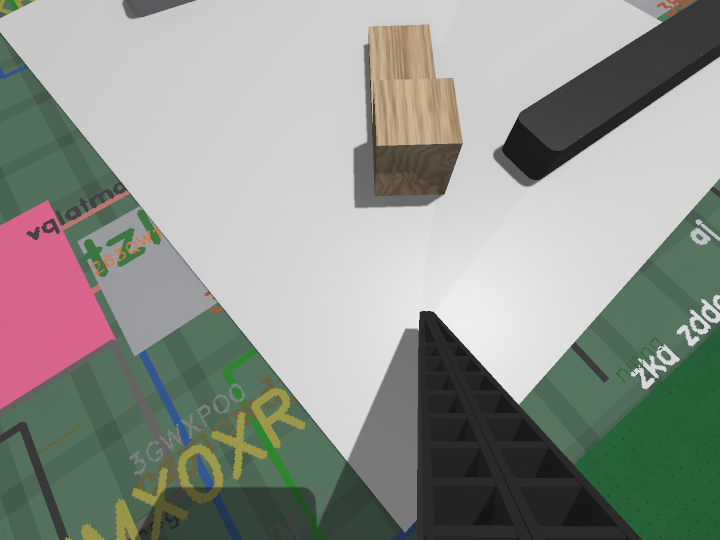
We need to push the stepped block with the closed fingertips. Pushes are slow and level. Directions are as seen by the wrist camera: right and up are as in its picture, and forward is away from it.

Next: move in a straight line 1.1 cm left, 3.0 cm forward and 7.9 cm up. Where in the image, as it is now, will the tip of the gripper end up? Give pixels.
(389, 147)

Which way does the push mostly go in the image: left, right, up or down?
up

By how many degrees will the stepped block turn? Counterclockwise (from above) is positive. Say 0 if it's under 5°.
-7

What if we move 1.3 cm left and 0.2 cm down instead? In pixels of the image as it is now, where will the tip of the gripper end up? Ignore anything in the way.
(393, 330)

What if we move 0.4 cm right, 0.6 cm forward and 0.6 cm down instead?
(433, 338)

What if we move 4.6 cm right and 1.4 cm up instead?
(542, 290)
